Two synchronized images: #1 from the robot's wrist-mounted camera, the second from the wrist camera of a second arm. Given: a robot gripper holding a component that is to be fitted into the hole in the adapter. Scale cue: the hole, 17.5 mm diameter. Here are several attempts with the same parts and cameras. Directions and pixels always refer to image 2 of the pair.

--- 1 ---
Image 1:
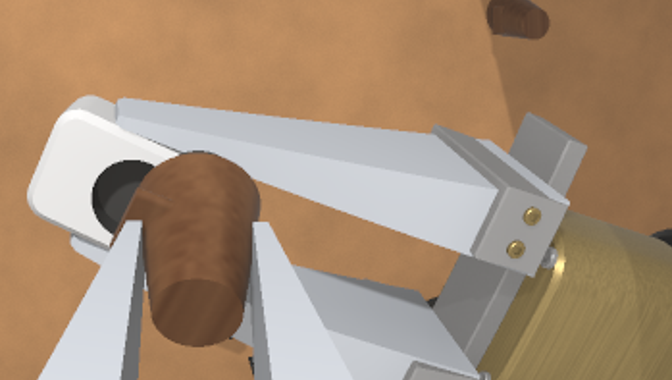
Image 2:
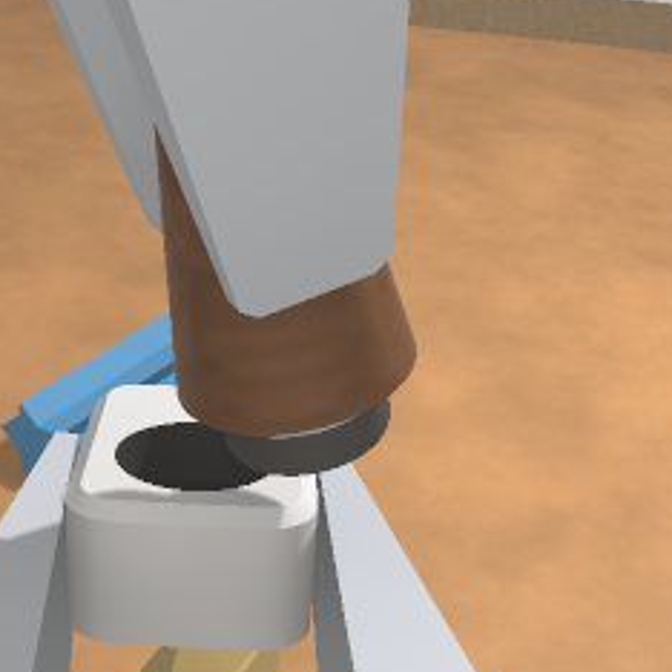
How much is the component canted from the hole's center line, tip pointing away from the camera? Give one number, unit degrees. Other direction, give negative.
10
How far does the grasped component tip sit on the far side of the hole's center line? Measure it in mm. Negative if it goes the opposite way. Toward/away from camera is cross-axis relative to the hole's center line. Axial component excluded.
-9.9

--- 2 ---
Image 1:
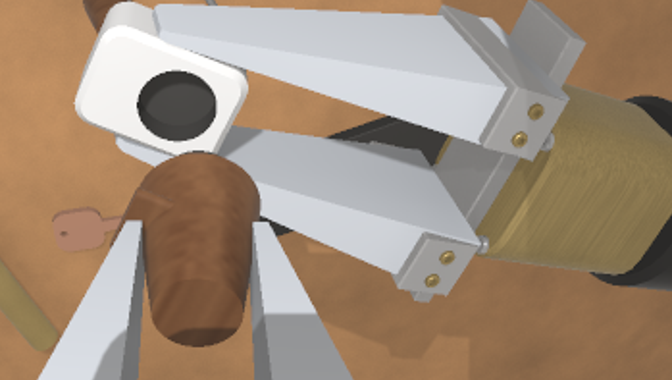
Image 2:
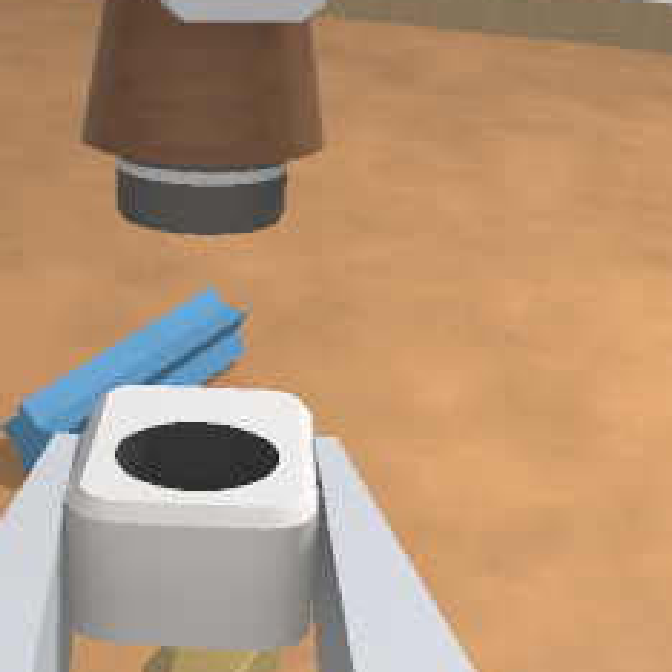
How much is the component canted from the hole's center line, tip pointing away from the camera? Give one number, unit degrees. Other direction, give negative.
0
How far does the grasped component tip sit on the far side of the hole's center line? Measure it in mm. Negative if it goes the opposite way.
-5.2

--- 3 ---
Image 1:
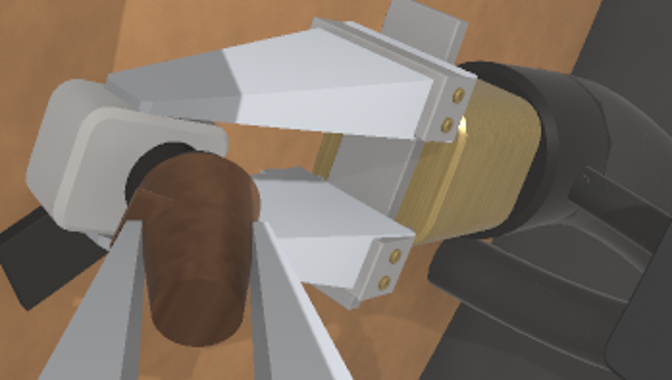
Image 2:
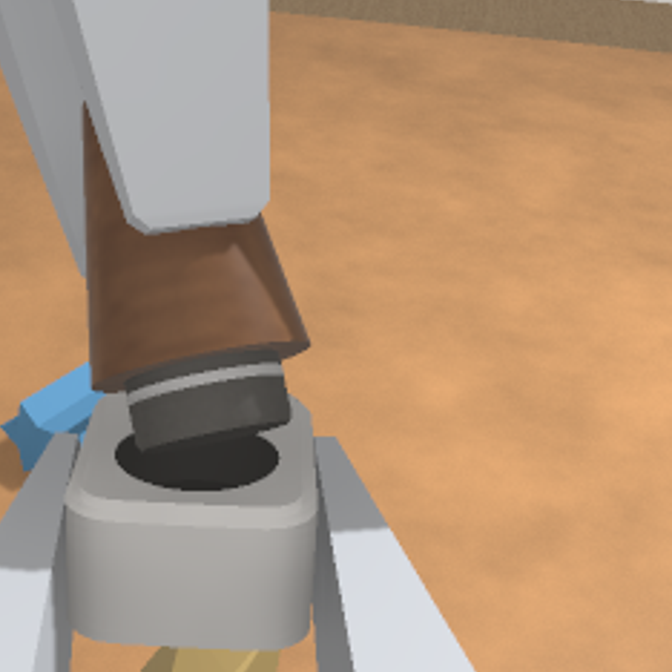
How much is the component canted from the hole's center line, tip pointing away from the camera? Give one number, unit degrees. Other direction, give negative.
-28
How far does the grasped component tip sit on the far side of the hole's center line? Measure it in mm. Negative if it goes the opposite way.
-4.5

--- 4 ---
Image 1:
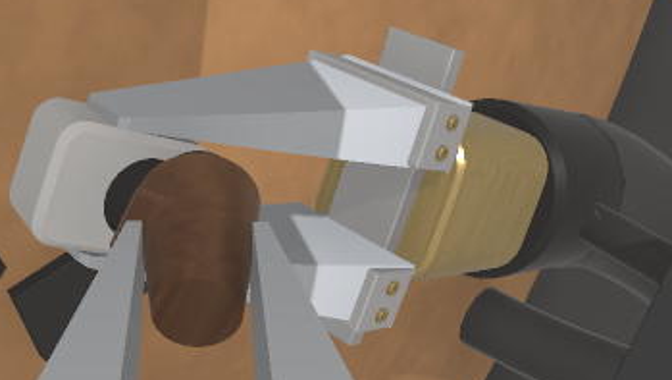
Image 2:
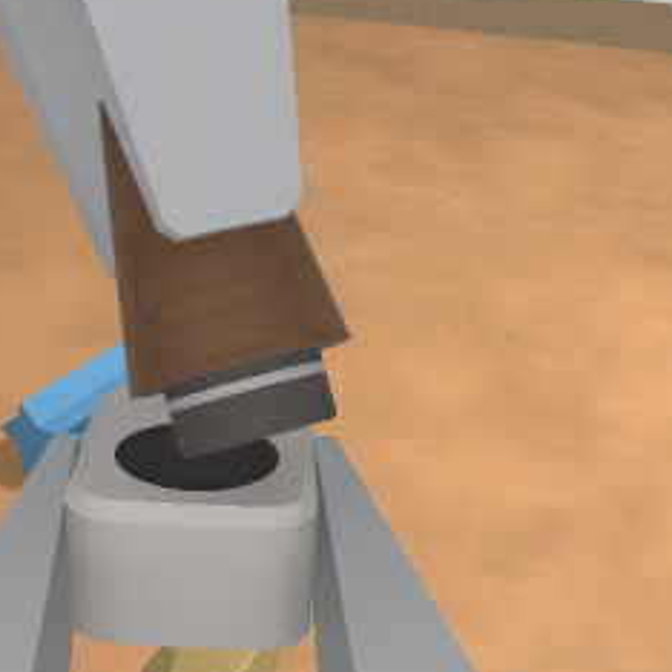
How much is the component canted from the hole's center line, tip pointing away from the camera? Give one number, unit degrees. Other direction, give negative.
-24
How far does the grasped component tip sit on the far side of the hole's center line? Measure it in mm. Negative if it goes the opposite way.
-7.0

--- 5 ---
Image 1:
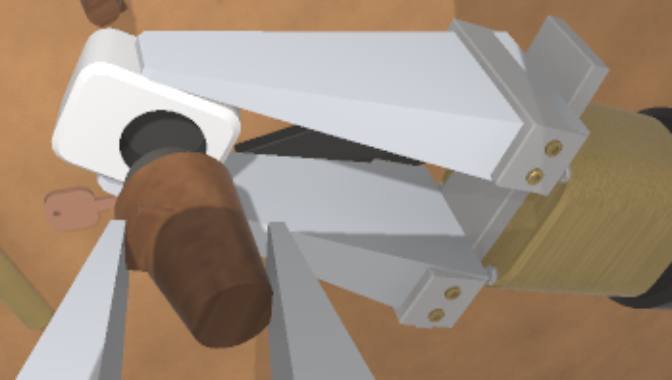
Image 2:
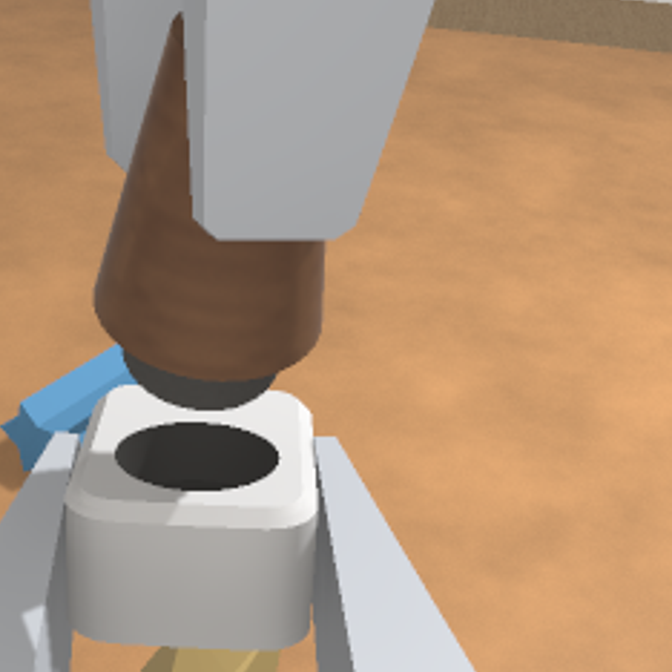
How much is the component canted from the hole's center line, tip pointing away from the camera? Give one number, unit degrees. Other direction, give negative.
19
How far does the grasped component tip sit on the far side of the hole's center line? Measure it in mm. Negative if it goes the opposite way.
-0.5
